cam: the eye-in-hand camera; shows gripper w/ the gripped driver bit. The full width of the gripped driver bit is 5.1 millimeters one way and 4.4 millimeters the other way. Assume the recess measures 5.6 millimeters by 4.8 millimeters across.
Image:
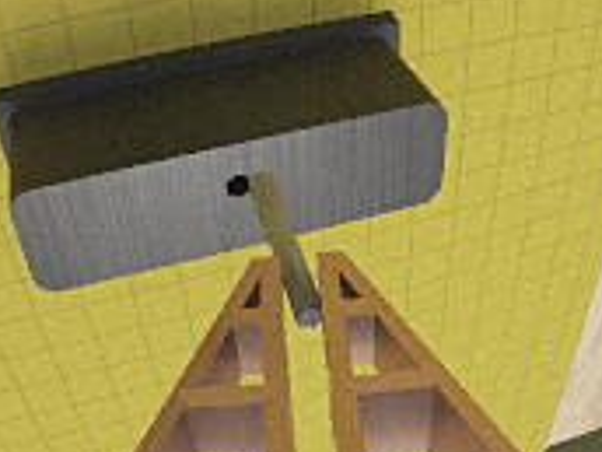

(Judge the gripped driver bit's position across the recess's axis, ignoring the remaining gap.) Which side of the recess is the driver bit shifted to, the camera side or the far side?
The camera side, 8 mm.

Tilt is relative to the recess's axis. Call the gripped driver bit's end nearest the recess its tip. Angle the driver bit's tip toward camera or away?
toward

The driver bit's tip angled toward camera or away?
away

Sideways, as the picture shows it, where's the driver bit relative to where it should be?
Too far right

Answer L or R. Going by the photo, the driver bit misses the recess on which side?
R

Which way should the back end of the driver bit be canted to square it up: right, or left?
It should be canted right.

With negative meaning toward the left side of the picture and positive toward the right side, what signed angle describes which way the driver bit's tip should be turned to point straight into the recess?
-3°
